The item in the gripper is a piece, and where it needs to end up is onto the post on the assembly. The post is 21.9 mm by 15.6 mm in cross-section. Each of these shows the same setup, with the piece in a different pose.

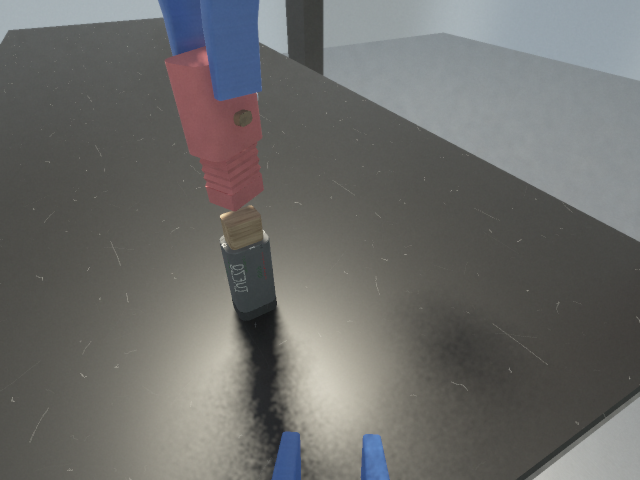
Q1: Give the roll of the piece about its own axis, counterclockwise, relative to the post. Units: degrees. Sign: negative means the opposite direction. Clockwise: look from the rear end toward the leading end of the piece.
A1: 26
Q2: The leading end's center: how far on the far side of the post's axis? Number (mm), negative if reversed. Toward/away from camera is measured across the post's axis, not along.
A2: 3.2
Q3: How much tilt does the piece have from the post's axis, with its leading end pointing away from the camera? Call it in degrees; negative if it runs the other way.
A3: 1
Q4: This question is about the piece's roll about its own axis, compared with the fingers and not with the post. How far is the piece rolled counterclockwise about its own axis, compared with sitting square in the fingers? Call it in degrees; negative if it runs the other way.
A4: 18
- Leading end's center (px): (237, 195)
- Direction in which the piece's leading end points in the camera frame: [0.03, 0.77, 0.64]
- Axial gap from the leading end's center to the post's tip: 12.3 mm

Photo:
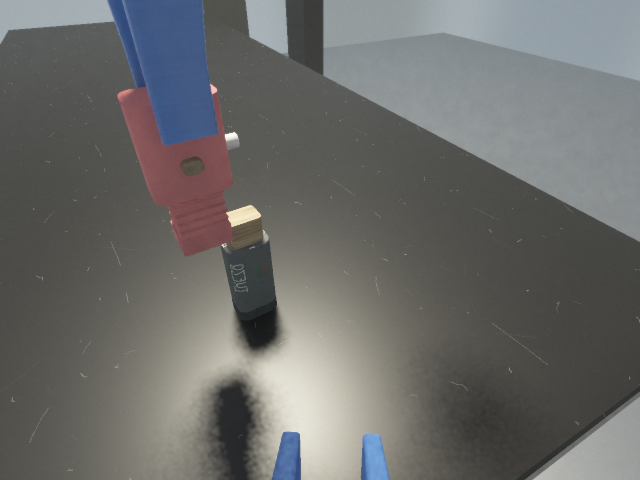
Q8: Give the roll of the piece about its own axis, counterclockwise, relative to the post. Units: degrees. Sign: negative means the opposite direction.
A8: -1
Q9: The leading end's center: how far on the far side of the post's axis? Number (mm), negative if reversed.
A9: -21.5
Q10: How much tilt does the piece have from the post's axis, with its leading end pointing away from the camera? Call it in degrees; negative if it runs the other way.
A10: 0
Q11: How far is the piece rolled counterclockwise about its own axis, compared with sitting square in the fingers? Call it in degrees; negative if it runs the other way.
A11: 0
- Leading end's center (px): (204, 238)
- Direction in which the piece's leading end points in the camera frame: [0.01, 0.78, 0.62]
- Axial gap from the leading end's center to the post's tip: 4.1 mm

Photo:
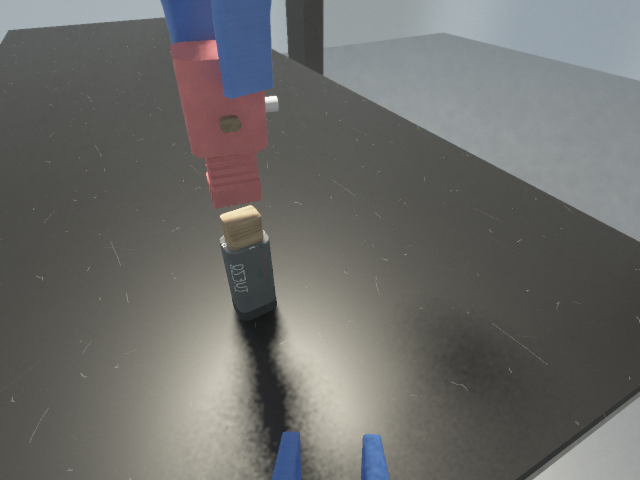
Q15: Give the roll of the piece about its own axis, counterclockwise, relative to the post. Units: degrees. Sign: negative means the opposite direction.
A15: -12
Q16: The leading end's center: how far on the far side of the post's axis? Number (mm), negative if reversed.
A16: -2.2
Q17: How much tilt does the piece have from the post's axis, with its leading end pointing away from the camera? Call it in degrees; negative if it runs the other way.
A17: 5
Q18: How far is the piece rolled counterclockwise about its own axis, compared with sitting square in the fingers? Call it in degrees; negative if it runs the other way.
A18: -23
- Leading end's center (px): (235, 194)
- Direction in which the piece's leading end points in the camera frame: [-0.05, 0.73, 0.68]
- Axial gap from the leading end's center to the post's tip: 16.9 mm

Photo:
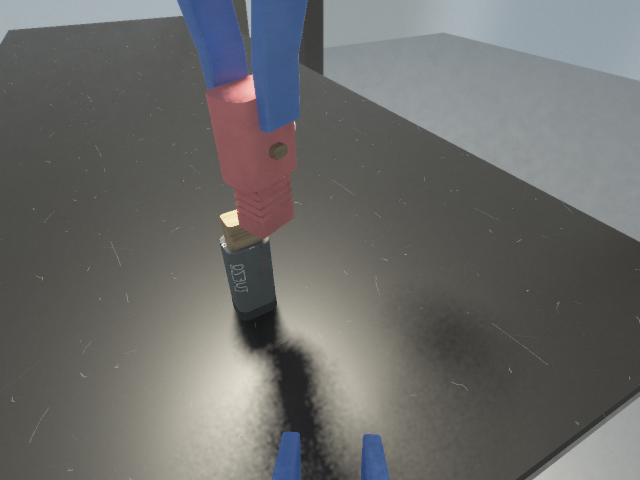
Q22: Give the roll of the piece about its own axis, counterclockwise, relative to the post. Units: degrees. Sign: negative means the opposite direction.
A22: 20
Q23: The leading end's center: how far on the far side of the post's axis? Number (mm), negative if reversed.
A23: -10.4
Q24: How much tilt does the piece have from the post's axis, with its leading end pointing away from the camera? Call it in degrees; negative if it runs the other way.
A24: 1
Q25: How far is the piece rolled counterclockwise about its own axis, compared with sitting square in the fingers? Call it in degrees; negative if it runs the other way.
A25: 0
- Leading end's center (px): (267, 221)
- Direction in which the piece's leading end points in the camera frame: [0.01, 0.77, 0.64]
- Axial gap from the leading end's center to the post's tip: 0.5 mm

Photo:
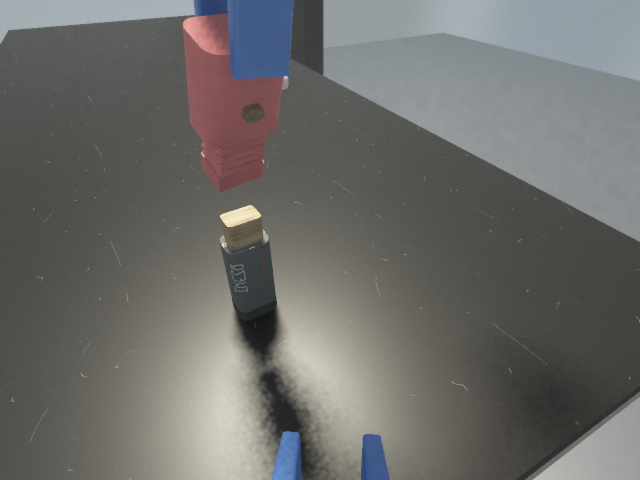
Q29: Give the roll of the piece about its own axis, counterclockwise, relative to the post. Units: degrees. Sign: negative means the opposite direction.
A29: 7
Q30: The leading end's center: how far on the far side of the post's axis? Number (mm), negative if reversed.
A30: -2.0
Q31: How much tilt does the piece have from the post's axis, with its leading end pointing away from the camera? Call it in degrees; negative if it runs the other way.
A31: 19
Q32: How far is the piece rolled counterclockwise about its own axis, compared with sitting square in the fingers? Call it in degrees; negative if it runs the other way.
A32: 7
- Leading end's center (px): (232, 171)
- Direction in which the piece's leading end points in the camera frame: [-0.21, 0.56, 0.80]
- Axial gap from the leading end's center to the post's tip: 31.1 mm

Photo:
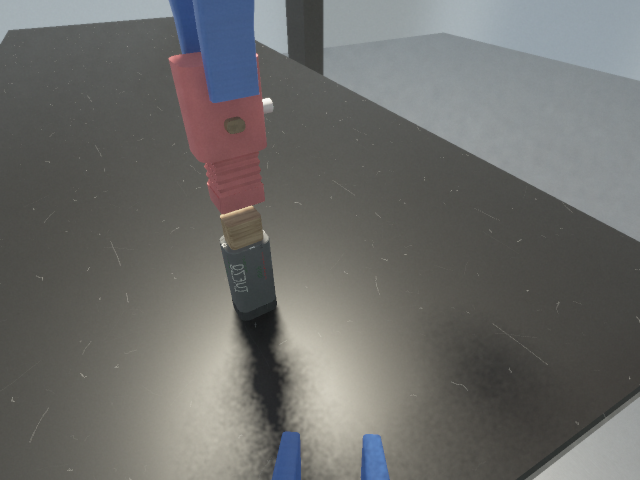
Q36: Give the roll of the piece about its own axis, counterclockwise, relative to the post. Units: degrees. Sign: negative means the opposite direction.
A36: 0
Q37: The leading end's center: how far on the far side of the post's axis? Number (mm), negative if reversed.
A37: 0.0
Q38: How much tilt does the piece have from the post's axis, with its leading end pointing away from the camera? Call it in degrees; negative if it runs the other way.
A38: 0
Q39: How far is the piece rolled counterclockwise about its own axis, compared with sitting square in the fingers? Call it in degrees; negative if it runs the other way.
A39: 0
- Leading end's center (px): (237, 199)
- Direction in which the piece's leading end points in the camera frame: [0.01, 0.78, 0.62]
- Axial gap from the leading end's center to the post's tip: 11.5 mm

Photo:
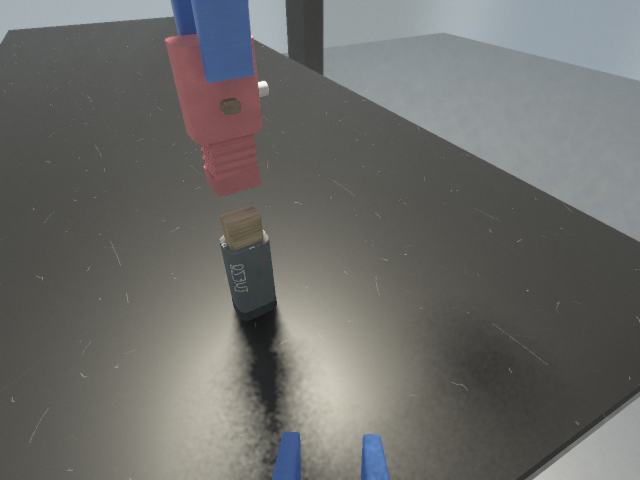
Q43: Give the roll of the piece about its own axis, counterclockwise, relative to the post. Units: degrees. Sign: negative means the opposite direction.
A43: 0
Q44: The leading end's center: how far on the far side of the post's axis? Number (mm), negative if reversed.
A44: 8.6
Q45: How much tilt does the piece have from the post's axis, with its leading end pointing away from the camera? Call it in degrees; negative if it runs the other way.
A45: 0
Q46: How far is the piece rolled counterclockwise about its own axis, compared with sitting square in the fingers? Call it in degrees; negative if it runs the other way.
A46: 0
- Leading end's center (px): (234, 183)
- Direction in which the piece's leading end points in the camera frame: [0.01, 0.78, 0.62]
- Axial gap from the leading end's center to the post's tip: 17.7 mm

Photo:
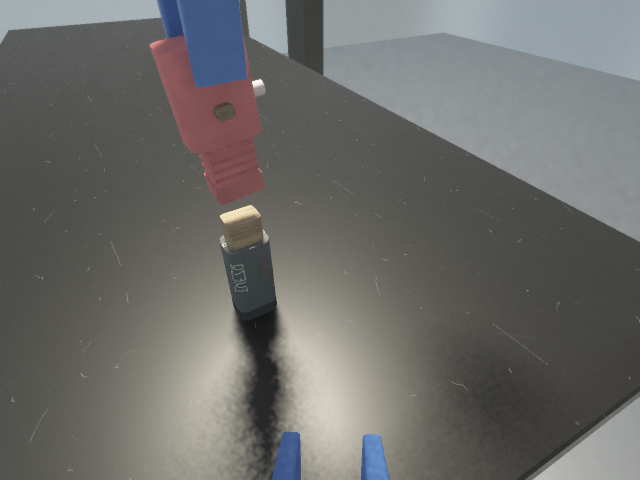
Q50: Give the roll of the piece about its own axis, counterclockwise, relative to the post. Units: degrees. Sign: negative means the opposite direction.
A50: 0
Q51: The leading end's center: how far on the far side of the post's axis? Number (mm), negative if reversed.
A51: -2.1
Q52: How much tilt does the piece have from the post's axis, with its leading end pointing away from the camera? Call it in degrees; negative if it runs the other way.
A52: 2
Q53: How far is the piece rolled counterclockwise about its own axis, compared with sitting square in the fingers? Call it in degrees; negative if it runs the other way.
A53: 0
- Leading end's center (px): (236, 188)
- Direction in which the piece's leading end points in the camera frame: [0.08, 0.74, 0.67]
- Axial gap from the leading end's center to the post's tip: 20.2 mm
